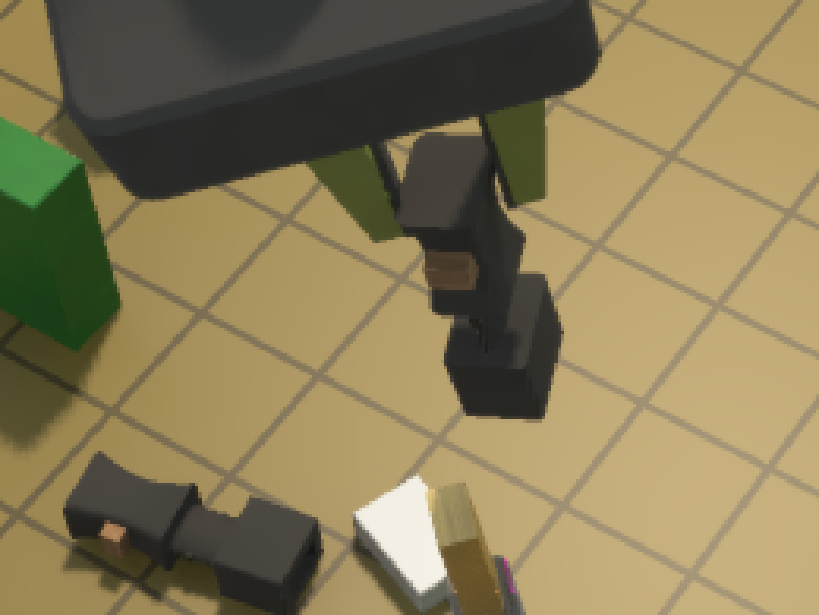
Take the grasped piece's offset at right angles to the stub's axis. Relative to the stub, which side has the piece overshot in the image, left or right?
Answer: Right

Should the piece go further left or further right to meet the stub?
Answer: left

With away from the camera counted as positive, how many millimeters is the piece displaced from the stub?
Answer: 26.6 mm

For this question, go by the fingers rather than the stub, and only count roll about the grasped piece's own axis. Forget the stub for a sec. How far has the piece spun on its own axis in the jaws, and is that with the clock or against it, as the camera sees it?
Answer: 21 degrees with the clock

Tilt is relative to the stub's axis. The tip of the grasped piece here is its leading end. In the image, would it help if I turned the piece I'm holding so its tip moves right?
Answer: No

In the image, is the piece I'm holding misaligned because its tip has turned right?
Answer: Yes

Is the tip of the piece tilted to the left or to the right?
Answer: The tip is tilted to the right.

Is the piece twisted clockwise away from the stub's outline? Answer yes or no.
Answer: Yes

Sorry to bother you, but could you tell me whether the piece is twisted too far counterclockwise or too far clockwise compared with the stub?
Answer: Clockwise

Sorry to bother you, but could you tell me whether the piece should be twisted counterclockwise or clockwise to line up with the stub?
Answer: Counterclockwise
